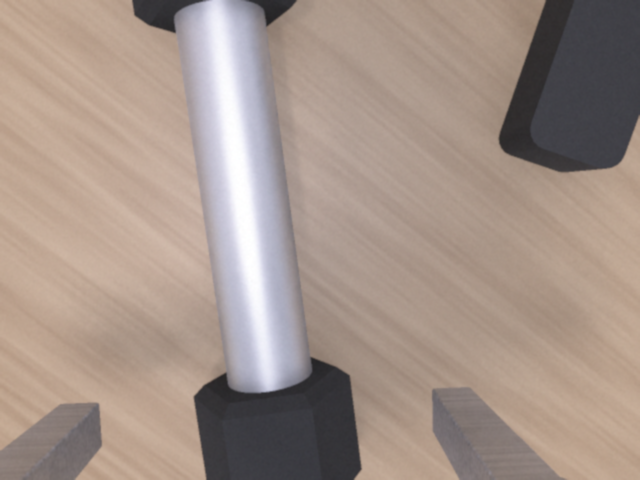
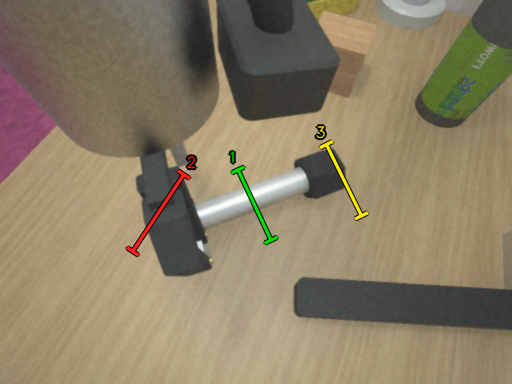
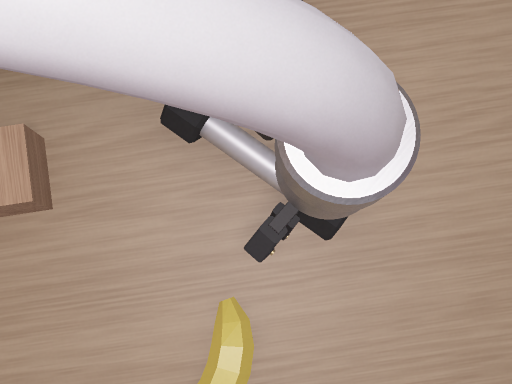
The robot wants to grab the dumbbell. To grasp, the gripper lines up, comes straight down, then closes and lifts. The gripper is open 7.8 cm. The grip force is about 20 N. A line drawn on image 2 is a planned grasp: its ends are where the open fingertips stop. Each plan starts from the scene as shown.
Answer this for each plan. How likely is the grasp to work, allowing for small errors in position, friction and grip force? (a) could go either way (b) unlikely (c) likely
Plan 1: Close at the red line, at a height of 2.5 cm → b
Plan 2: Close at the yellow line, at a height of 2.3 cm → b
